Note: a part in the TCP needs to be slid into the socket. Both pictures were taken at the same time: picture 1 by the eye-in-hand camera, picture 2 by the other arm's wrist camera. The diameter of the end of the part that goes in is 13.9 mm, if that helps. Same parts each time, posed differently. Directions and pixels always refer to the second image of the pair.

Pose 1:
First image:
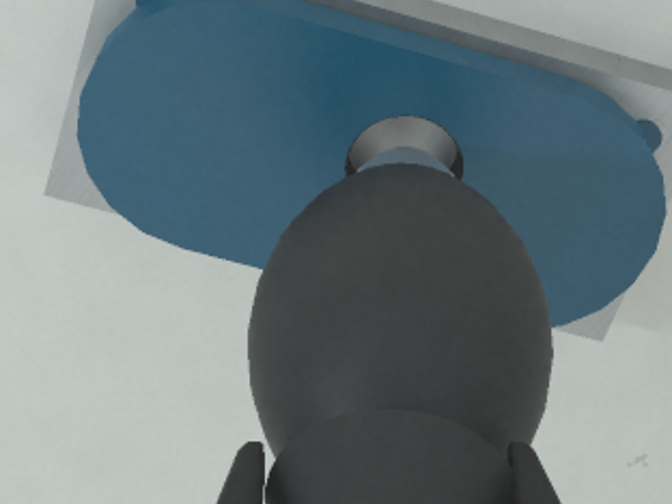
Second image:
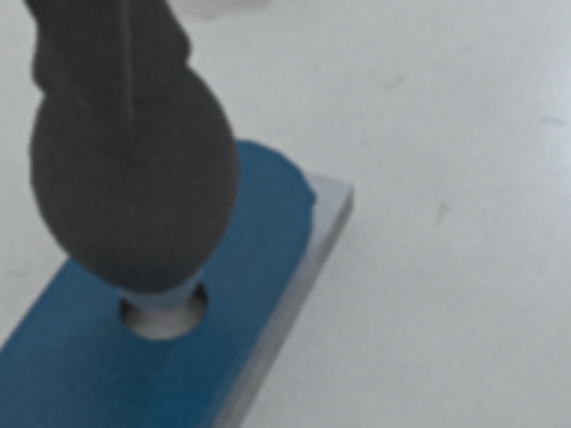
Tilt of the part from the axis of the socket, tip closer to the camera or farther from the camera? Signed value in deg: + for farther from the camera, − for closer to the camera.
-5
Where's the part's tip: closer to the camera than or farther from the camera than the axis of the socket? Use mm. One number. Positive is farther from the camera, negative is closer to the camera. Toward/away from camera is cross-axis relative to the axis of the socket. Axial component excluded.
0.0
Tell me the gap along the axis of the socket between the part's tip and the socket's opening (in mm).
3.3

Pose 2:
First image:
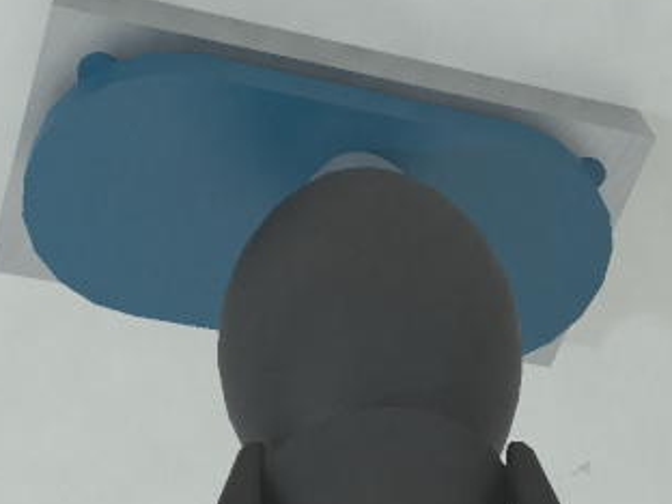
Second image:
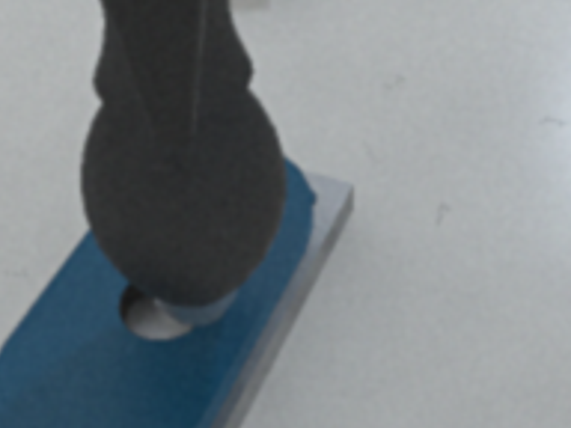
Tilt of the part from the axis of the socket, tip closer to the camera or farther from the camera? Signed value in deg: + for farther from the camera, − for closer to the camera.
-4
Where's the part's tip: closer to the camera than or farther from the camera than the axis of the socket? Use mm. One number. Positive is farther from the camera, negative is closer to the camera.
-1.4
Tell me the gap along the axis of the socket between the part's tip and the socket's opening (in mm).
0.5

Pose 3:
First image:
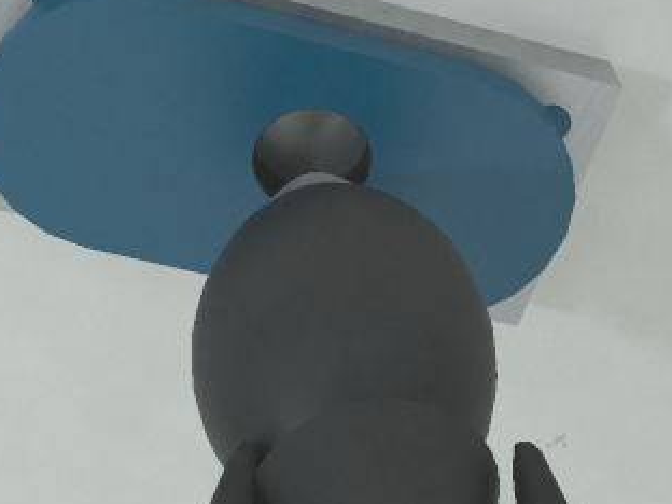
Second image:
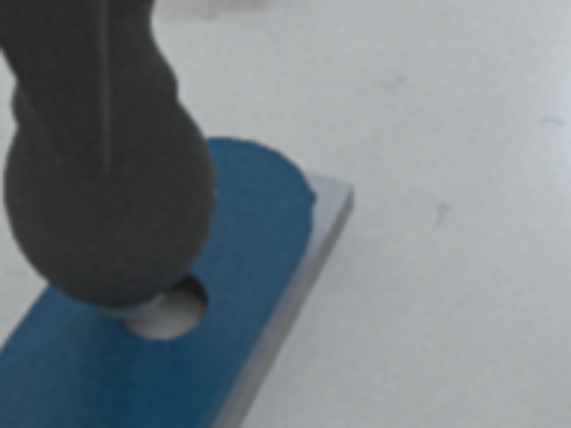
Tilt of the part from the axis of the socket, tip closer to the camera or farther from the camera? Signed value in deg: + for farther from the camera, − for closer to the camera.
5
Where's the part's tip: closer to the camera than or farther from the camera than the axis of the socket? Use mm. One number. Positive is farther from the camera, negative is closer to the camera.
1.5
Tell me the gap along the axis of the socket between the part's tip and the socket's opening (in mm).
2.5
